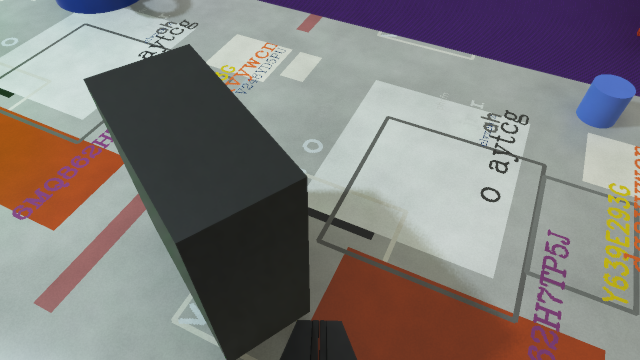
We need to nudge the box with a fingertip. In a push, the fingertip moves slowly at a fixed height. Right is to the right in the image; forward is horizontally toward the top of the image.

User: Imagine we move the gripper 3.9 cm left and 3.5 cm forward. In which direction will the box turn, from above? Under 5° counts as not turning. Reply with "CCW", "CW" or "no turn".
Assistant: CW

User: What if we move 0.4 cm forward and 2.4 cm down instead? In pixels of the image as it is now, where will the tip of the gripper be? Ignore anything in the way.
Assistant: [318, 359]

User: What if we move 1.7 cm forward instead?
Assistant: [320, 290]
